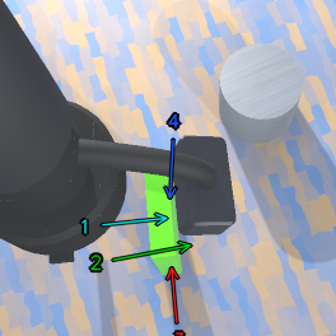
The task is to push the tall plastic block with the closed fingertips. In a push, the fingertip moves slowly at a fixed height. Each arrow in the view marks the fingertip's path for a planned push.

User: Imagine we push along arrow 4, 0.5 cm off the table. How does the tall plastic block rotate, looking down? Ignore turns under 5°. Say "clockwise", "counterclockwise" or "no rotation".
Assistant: no rotation
